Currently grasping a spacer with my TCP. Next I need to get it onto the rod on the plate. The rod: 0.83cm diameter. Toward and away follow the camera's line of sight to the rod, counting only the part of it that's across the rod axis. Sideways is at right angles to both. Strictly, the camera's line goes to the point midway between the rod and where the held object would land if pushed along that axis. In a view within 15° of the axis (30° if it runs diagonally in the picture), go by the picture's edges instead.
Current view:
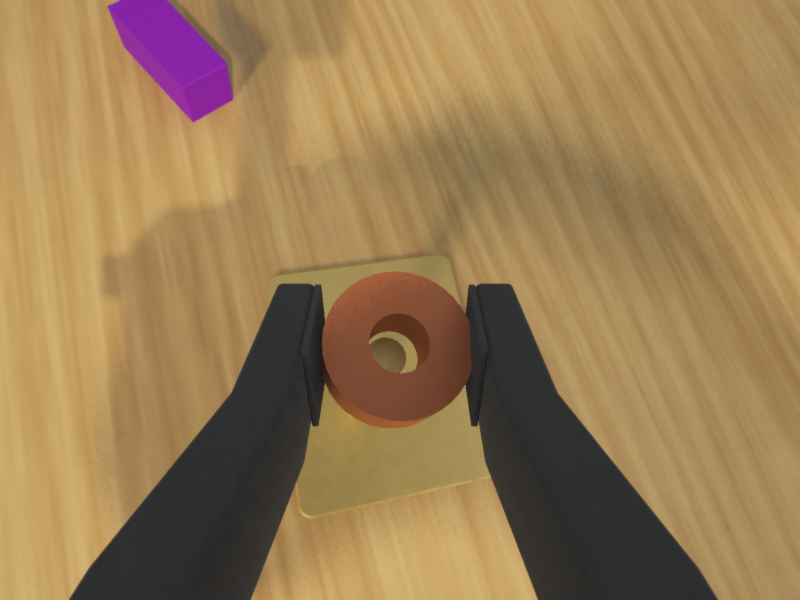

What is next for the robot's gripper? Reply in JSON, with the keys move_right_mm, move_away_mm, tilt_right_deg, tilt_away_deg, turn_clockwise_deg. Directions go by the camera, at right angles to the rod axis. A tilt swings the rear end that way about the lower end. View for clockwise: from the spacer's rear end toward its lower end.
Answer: {"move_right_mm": -0.8, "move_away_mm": 0.0, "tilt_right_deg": 0, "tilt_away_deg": 0, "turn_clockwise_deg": 0}
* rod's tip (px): (385, 357)
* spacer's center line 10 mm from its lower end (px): (398, 344)
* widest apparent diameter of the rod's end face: 41 px
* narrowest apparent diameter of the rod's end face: 40 px
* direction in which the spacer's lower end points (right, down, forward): [-0.16, 0.33, 0.93]
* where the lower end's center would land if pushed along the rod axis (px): (389, 359)
